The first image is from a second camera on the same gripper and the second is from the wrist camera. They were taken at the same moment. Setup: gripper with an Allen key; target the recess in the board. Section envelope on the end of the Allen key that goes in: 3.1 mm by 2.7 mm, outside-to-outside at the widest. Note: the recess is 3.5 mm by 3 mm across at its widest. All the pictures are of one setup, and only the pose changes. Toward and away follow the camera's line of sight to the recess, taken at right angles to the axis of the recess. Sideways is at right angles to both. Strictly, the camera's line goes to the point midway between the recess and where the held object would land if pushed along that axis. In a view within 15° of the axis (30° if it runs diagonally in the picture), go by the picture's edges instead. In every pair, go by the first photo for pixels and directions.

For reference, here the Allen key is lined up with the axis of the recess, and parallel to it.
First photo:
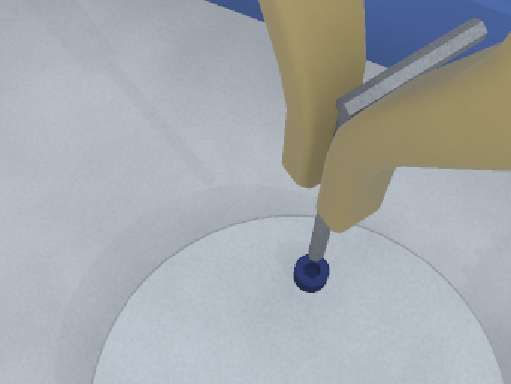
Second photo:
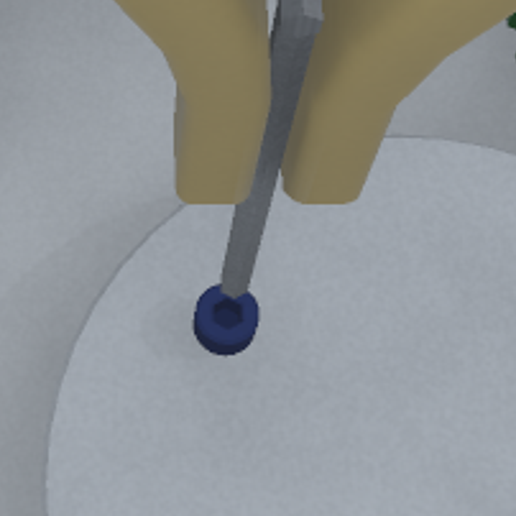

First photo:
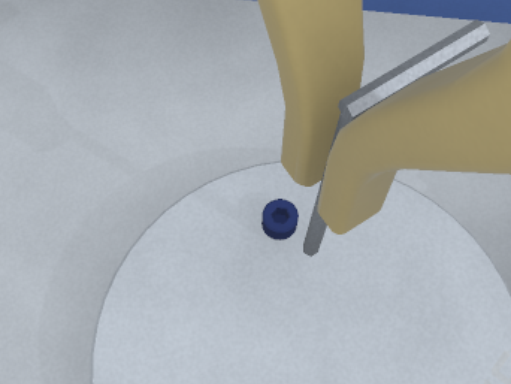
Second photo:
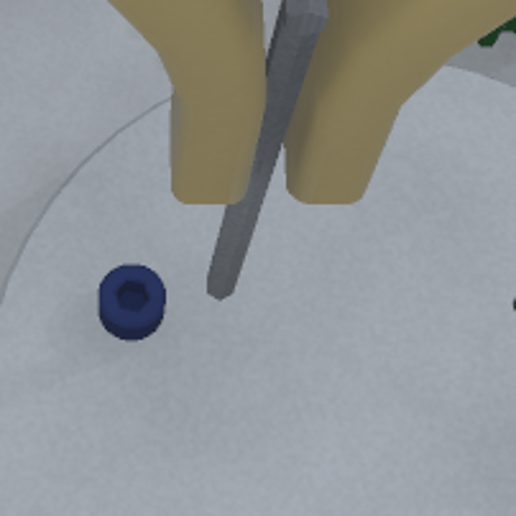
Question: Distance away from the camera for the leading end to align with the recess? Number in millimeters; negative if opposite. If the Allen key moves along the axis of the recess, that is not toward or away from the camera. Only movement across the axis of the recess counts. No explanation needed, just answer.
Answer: +5.8

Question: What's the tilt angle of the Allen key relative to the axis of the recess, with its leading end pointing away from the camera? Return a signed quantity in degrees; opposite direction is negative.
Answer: +1
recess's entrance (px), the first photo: (280, 214)

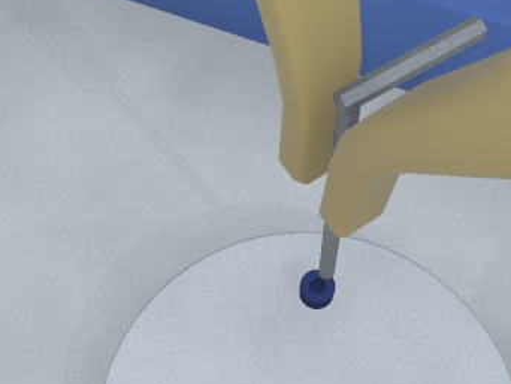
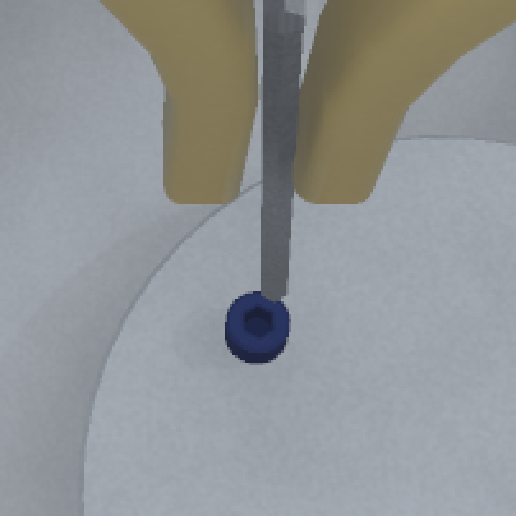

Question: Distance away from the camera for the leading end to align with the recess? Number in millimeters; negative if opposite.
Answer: +0.5

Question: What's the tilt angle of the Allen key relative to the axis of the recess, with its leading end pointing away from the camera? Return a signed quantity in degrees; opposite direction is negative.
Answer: -2
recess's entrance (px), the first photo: (317, 285)

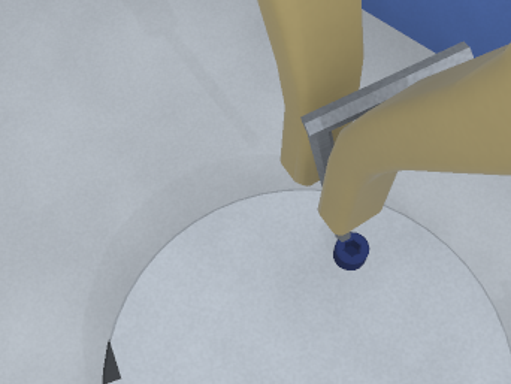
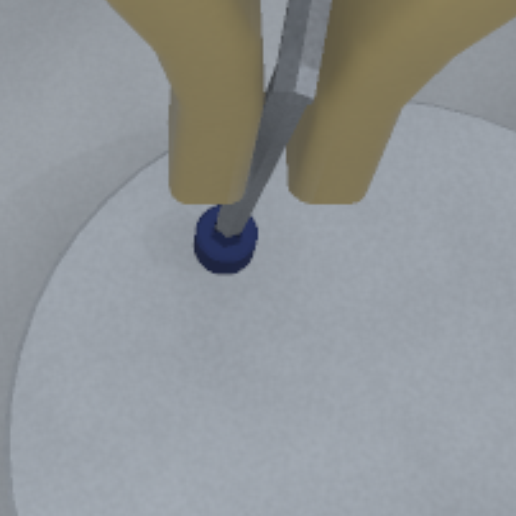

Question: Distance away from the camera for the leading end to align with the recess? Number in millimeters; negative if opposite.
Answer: +2.4

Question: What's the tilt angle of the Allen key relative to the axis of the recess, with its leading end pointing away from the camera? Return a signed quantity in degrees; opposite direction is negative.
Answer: +9
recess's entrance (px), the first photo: (352, 247)

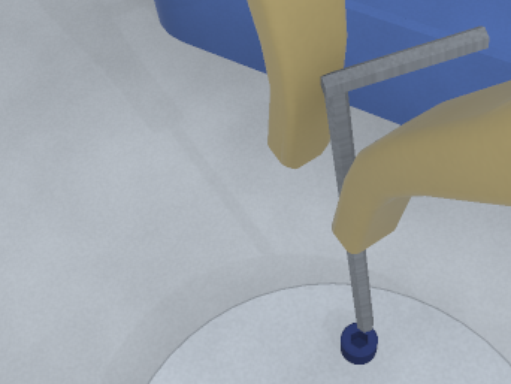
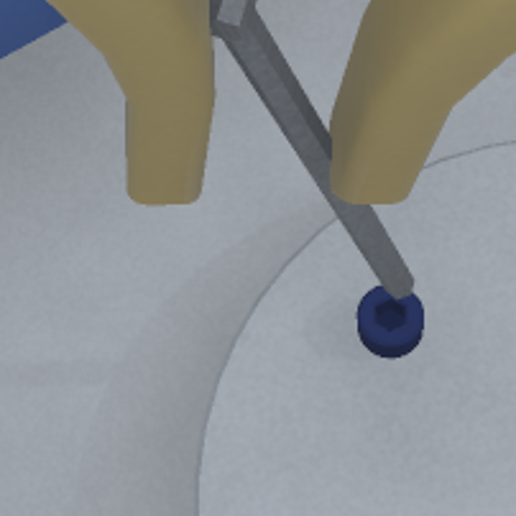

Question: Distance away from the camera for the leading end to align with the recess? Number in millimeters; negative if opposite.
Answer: +0.6

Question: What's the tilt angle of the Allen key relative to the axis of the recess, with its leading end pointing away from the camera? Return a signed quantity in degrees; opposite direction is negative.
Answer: -9
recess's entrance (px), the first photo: (359, 338)

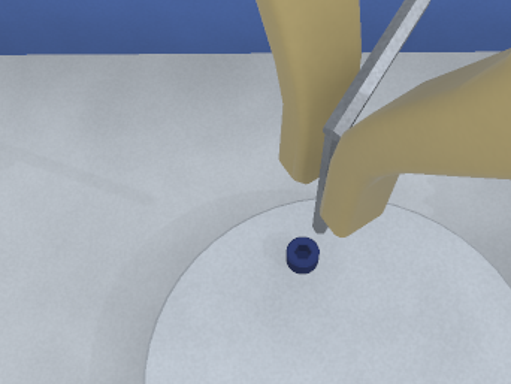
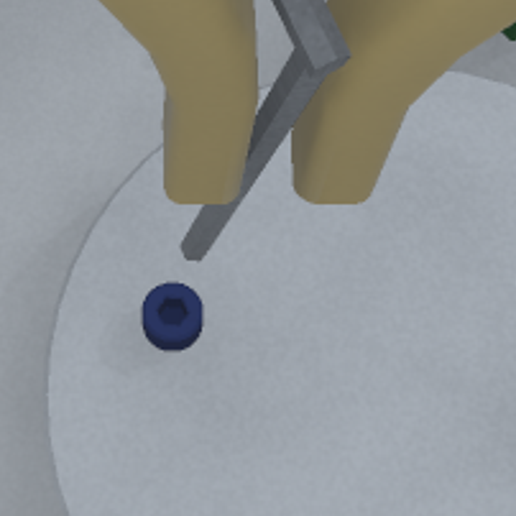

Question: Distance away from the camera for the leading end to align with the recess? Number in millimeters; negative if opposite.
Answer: +0.4

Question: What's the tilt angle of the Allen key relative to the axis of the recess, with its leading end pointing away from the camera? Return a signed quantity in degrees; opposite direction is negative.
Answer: +10
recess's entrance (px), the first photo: (302, 251)
